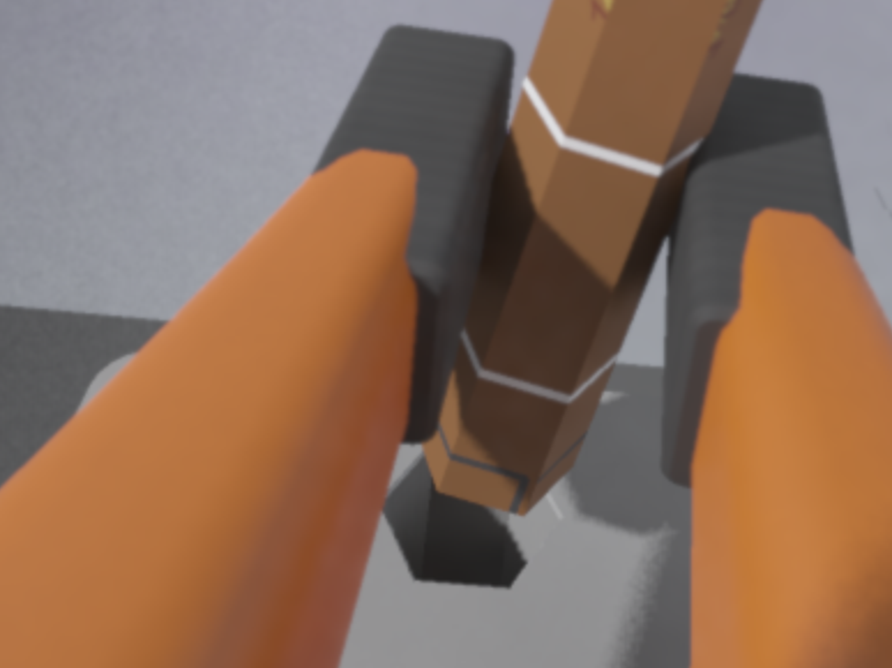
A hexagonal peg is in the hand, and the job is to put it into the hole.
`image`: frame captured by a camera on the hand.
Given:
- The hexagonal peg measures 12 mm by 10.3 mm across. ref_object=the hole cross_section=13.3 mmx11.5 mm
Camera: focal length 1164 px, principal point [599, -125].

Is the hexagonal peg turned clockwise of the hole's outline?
Yes.
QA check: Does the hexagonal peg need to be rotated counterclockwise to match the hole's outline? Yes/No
Yes
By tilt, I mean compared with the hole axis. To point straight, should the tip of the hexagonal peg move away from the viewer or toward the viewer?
away
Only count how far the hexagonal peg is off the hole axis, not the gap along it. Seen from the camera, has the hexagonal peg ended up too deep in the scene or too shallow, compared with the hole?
Too shallow
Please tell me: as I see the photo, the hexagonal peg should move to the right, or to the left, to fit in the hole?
To the left
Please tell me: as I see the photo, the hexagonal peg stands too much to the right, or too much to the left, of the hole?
Too much to the right
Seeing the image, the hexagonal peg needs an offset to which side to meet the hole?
The left
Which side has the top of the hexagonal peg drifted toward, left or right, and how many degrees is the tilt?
Right, 10°
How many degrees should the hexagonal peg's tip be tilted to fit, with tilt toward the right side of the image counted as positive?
10°
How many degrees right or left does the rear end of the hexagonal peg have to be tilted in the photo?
10° left.
